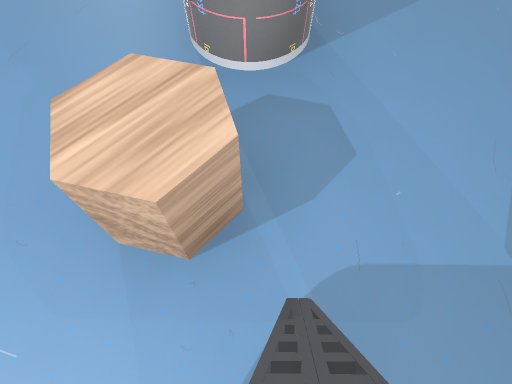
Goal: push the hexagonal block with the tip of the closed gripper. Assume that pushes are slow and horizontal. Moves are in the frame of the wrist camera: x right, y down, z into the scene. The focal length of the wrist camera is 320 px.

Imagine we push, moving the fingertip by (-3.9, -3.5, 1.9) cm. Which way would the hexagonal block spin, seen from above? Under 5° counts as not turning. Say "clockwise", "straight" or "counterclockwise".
straight

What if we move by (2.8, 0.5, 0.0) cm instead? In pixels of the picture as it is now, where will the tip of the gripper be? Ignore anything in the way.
(393, 320)

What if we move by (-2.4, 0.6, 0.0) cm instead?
(214, 324)

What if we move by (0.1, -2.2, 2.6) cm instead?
(291, 219)
